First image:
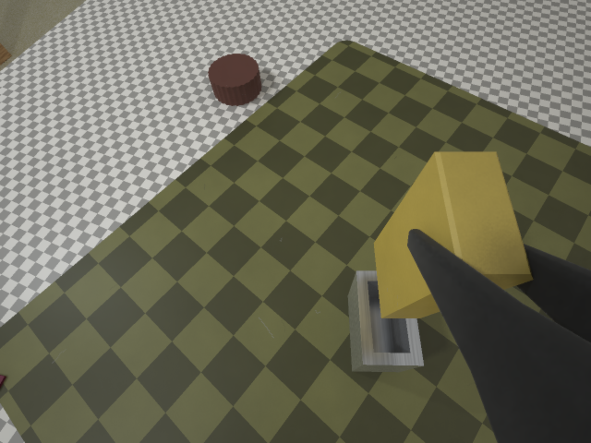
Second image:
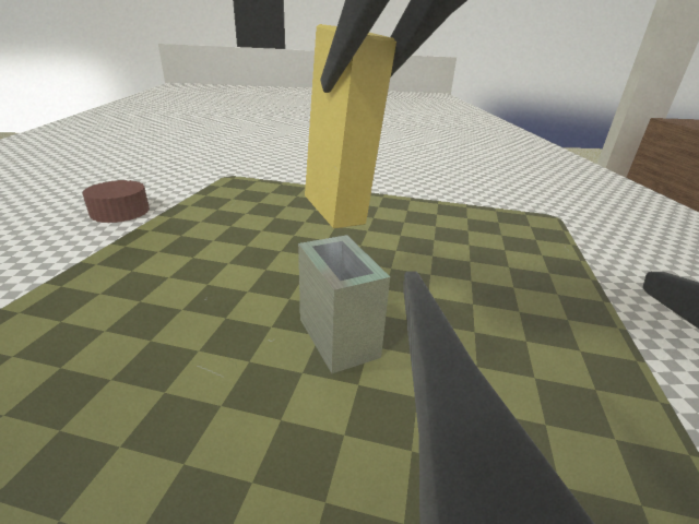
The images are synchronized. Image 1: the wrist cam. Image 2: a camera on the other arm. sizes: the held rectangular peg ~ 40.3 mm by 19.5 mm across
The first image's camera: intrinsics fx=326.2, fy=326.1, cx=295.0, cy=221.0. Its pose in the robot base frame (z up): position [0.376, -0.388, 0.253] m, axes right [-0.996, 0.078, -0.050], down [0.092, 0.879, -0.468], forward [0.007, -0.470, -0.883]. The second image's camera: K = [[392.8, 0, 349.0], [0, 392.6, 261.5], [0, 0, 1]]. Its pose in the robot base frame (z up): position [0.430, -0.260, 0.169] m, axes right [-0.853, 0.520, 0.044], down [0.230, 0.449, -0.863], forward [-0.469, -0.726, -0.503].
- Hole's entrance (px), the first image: (387, 315)
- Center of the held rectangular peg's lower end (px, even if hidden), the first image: (395, 279)
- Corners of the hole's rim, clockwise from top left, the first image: (367, 280), (400, 280), (410, 353), (373, 352)
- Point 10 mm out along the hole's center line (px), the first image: (391, 311)
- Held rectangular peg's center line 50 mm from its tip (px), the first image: (430, 250)
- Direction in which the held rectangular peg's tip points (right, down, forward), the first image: [0.00, 0.39, 0.92]
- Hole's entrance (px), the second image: (341, 259)
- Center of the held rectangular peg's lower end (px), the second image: (333, 210)
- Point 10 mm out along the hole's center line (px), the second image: (342, 243)
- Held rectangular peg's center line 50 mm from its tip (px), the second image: (344, 119)
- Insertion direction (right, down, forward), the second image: [-0.04, 0.86, 0.50]
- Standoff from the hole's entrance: 24.1 mm
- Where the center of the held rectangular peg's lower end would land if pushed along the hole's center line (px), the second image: (332, 248)
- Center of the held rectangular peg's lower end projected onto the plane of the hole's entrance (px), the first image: (386, 292)
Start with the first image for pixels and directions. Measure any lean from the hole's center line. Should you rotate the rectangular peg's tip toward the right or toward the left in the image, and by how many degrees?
Toward the right, 3°
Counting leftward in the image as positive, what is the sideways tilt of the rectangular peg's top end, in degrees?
-3°
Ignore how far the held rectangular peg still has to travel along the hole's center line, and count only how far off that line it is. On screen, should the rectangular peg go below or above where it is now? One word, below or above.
below
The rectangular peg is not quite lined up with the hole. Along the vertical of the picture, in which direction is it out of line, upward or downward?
Upward
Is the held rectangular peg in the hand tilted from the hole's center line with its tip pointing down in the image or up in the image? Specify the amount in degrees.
Up, 5°
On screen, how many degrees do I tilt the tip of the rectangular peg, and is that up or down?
5°, down
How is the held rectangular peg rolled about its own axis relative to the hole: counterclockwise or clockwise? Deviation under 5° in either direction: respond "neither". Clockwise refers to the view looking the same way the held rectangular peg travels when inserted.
neither
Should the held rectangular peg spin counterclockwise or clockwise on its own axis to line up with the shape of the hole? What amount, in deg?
Clockwise, 1°
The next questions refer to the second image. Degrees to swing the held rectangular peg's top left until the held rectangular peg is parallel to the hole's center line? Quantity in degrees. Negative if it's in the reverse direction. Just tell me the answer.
+5
